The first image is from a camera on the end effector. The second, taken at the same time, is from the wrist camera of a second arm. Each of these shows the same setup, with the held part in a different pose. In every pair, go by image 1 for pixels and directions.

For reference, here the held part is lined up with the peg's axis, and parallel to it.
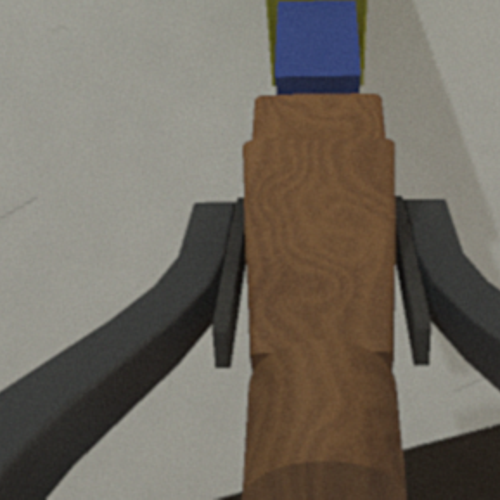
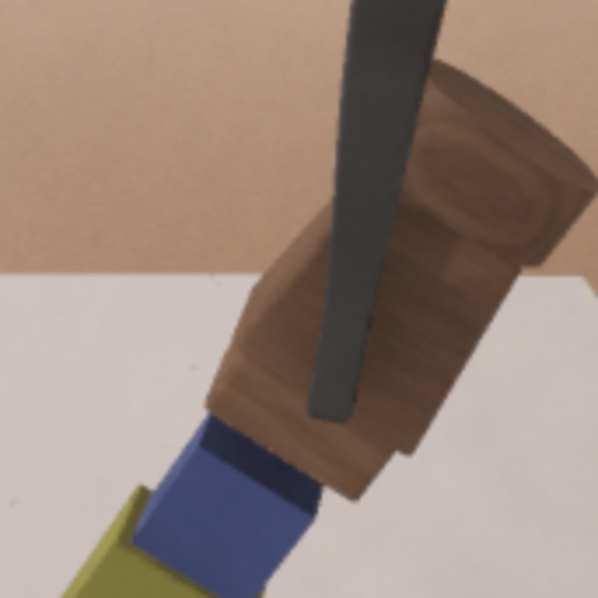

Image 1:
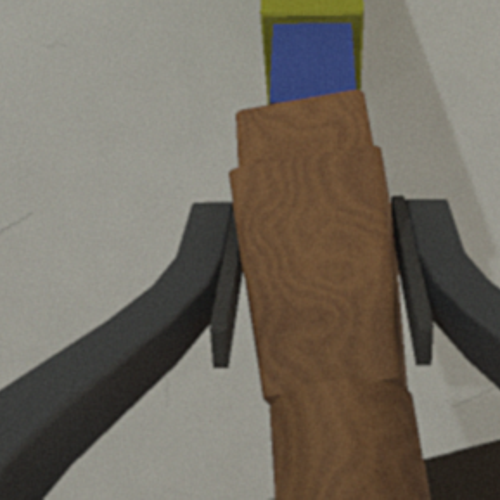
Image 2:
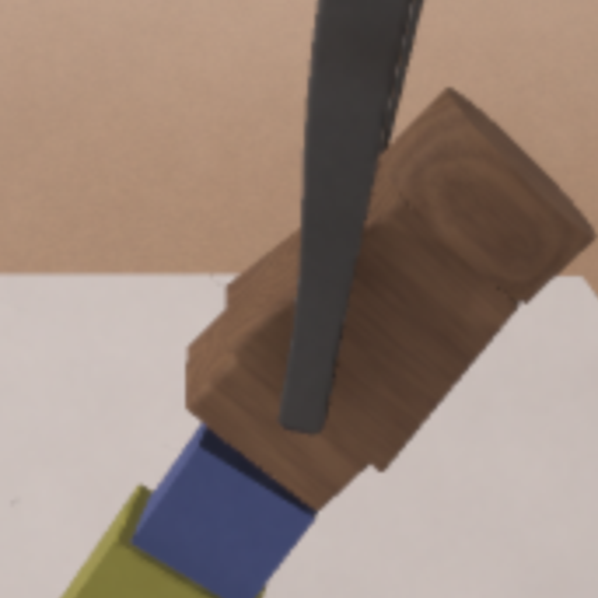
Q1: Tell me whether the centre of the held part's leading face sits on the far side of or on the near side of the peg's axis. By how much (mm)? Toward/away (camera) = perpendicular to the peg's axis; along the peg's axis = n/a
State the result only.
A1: near side, 4.9 mm

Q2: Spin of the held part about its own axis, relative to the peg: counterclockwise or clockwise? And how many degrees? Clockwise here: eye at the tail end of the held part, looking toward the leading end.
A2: counterclockwise, 9°

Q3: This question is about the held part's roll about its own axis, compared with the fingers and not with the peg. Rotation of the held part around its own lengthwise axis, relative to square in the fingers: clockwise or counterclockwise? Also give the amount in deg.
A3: counterclockwise, 8°

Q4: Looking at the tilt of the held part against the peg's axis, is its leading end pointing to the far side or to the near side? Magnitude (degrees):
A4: near side, 10°

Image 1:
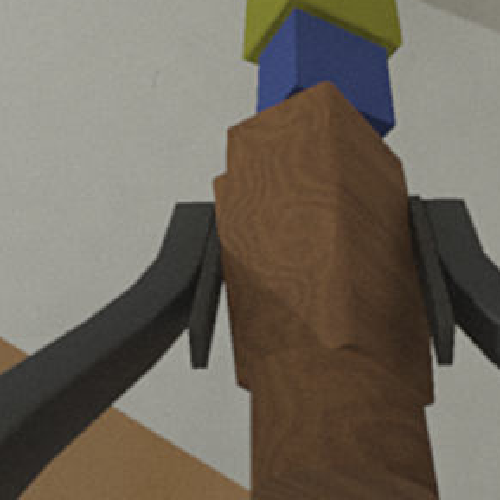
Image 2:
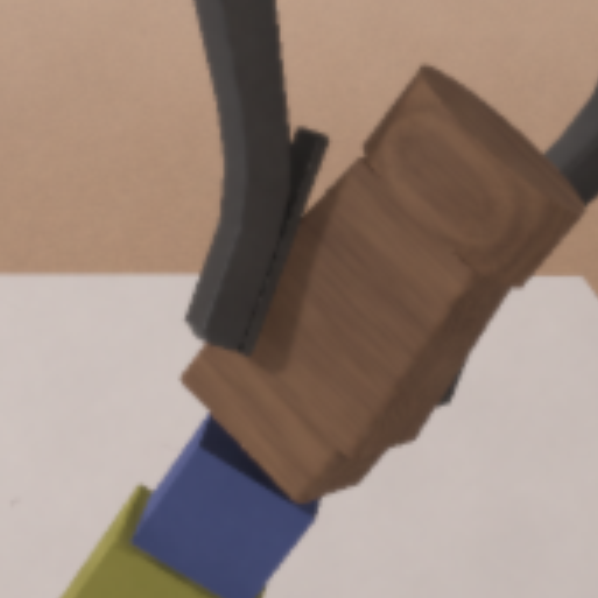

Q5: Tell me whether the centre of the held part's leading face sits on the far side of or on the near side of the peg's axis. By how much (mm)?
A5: near side, 1.0 mm

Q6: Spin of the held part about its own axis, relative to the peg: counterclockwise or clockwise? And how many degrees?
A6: clockwise, 27°

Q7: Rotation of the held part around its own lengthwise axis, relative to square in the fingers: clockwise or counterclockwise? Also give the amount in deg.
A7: counterclockwise, 31°

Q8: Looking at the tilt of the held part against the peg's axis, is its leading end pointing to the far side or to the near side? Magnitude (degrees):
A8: 0°
